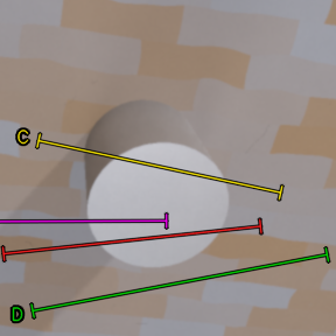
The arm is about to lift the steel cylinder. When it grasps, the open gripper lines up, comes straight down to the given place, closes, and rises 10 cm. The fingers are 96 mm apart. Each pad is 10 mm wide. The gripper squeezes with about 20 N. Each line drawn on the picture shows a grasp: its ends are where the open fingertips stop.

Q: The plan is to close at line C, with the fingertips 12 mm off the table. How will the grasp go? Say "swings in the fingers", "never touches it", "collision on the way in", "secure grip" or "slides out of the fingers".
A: secure grip
